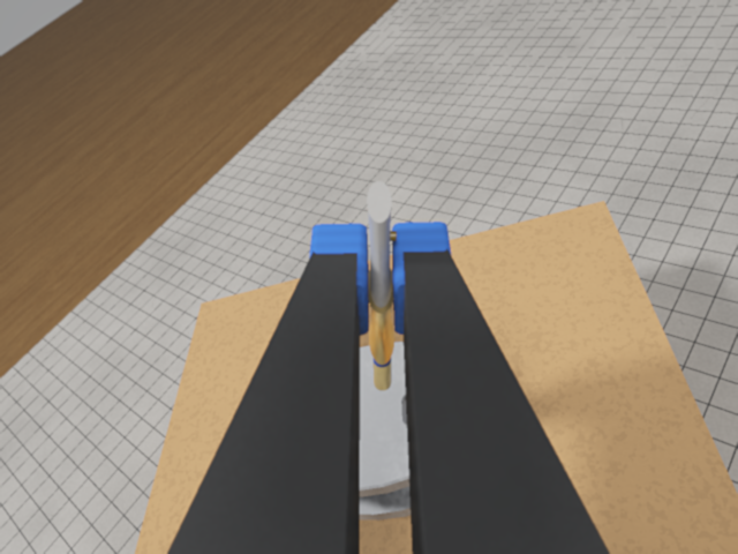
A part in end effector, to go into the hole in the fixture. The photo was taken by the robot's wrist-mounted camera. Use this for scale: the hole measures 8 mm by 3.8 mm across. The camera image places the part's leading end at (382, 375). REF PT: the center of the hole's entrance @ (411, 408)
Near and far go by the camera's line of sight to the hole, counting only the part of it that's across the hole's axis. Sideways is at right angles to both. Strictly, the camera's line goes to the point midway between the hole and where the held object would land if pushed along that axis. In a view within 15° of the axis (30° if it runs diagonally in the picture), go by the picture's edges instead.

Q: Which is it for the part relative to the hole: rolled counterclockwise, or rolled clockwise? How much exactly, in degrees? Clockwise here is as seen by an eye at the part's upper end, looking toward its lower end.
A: 0°

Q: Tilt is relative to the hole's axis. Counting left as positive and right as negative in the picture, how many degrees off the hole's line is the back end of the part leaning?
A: -17°

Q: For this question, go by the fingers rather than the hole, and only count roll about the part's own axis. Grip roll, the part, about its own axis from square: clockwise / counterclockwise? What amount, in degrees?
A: 0°

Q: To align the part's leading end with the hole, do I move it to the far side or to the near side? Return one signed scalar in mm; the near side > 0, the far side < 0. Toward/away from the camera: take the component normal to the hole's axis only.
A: 5.8

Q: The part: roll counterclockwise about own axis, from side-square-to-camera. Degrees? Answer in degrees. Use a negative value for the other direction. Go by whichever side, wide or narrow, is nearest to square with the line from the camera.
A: 0
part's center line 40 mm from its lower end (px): (379, 233)
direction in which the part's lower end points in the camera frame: [0.03, 0.70, 0.71]
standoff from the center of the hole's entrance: 7.4 mm
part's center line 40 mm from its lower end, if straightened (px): (304, 246)
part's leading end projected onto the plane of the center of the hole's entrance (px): (393, 393)
